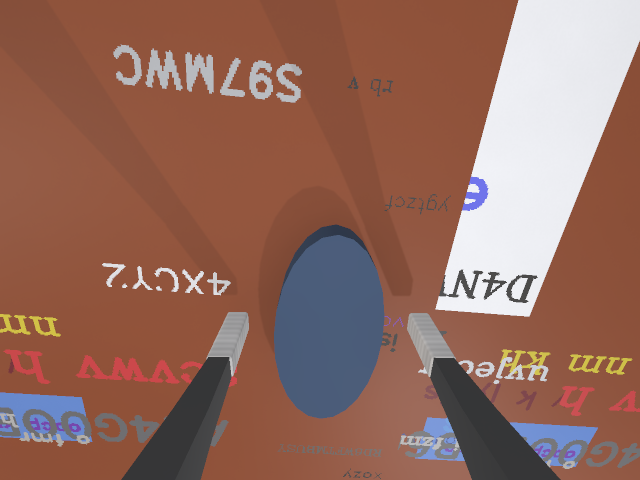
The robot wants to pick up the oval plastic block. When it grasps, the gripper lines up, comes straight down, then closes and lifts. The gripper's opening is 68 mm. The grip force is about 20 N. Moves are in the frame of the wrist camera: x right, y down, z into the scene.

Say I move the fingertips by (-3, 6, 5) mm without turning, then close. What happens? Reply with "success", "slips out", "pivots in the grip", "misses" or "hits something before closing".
success
